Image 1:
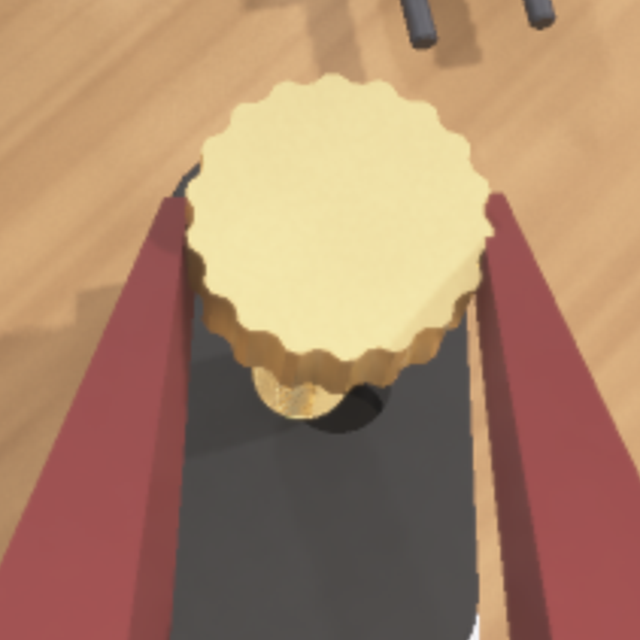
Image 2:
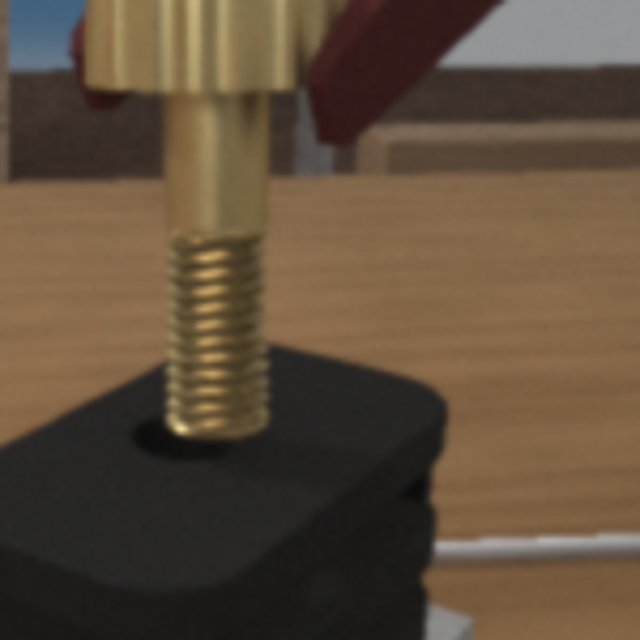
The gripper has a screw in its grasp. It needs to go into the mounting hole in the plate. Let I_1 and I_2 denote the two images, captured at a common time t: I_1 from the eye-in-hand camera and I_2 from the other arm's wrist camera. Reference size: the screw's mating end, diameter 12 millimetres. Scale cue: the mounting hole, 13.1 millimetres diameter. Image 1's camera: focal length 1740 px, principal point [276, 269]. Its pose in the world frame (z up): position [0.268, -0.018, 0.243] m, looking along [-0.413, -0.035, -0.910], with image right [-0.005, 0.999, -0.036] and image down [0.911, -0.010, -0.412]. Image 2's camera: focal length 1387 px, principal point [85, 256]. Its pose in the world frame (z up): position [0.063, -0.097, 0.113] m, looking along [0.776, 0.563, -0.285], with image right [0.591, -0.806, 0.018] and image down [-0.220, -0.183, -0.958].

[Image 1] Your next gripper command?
Swing the screw's rear end 5° left and 4° farther from the camera, pivoting on its bottom. Shift the screw 0.4 cm right. Then push it straight in.
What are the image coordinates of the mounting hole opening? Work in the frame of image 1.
[337, 382]
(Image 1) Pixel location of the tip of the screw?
[301, 374]
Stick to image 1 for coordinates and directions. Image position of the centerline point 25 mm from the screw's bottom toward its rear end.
[317, 304]
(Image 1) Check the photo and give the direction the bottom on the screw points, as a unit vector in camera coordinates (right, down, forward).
[-0.06, 0.35, 0.93]
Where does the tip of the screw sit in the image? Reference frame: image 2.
[216, 425]
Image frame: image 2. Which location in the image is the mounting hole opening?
[184, 437]
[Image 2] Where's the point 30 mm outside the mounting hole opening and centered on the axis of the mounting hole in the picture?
[194, 192]
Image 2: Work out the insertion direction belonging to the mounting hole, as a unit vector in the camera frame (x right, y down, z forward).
[-0.02, 0.96, 0.29]
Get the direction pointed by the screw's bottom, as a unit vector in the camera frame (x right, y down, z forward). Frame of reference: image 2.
[0.02, 0.98, 0.18]
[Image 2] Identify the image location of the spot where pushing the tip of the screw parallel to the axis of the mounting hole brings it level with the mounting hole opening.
[215, 447]
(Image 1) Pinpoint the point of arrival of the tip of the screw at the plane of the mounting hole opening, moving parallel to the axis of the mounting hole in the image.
[301, 382]
